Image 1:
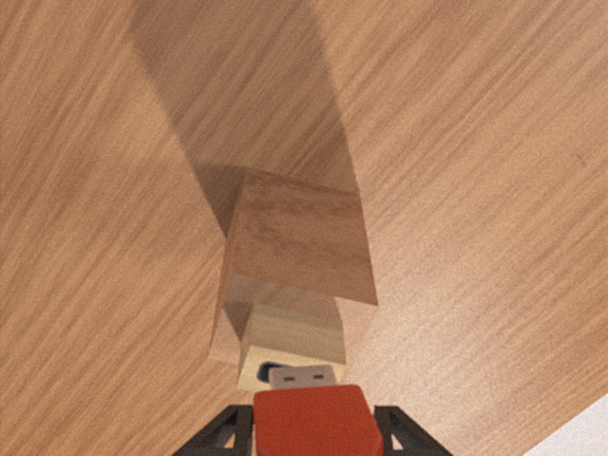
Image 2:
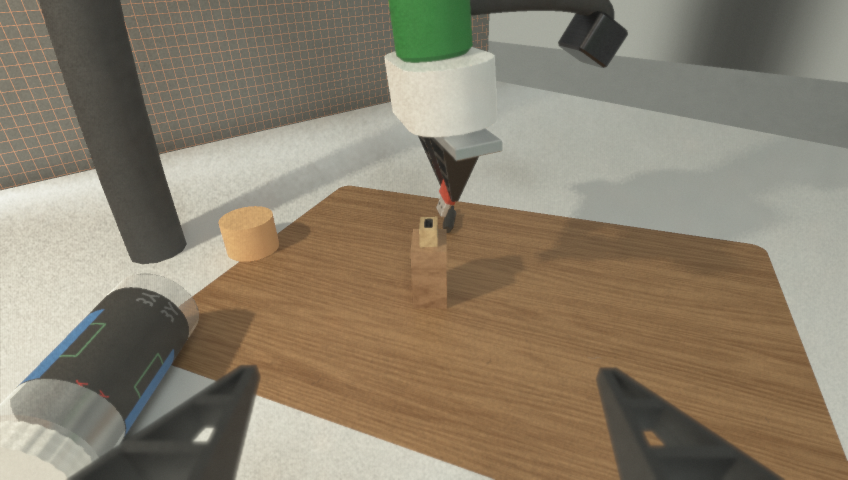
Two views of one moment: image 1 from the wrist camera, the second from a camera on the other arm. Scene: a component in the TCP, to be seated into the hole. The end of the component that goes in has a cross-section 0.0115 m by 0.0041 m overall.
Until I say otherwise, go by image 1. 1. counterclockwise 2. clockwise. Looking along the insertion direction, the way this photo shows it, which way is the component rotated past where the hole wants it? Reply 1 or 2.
1

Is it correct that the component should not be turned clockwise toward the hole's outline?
No

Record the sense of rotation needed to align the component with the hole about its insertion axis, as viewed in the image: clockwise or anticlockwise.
clockwise

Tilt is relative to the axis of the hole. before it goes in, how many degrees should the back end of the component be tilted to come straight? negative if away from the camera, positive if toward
-19°

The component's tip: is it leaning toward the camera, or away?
away

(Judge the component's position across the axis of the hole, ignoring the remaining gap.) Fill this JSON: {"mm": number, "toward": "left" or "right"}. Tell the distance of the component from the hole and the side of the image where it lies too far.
{"mm": 2, "toward": "right"}

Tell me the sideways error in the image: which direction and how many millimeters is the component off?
Right, 2 mm

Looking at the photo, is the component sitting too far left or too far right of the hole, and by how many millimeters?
Too far right, 2 mm

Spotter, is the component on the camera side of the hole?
Yes

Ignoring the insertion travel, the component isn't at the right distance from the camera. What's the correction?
Move it farther from the camera.

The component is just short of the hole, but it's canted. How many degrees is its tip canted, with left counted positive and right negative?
+5°
